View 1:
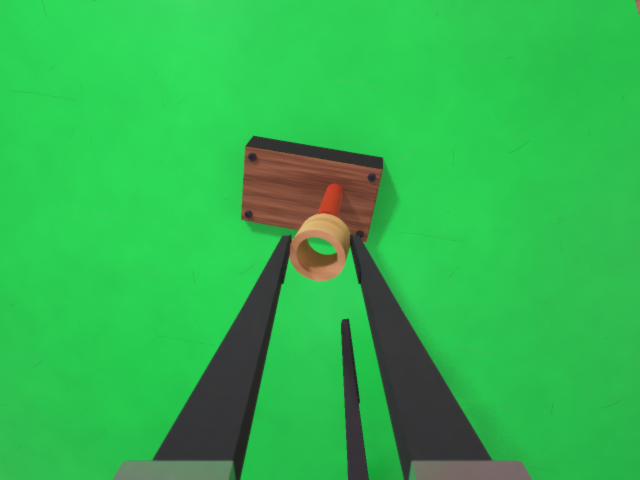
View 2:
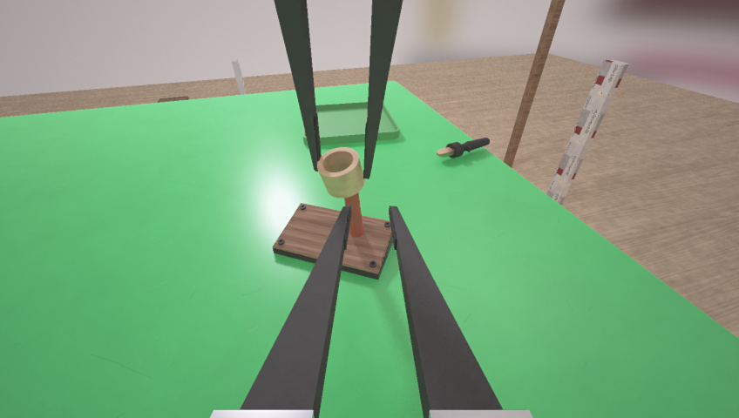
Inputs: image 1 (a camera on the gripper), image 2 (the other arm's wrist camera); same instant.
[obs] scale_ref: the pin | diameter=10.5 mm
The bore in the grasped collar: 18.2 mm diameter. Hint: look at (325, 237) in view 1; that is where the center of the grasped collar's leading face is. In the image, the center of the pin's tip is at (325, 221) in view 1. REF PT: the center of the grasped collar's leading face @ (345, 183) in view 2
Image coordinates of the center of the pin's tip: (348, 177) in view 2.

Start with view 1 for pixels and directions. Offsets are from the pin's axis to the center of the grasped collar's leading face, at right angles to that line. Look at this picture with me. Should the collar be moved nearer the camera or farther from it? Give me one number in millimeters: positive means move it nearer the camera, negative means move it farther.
+7.3 mm
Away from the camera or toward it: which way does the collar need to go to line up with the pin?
toward
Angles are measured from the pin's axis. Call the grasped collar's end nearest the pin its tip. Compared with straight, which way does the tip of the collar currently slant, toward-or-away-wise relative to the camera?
Toward the camera
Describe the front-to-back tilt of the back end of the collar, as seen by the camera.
Leaning away from the camera
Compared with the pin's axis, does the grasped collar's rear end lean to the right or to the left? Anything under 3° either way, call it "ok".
Left
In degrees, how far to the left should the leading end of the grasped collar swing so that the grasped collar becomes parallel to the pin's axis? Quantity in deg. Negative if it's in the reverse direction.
5
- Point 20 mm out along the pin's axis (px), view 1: (321, 237)
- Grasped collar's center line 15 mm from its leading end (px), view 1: (318, 252)
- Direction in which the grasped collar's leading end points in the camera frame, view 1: [0.22, -0.44, 0.87]
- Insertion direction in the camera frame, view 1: [0.11, -0.38, 0.92]
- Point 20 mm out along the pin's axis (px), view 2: (344, 152)
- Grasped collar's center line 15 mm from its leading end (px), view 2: (339, 165)
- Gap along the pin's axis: 1.7 mm
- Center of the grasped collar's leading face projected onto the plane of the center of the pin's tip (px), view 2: (345, 185)
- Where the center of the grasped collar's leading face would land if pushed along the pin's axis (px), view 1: (325, 236)
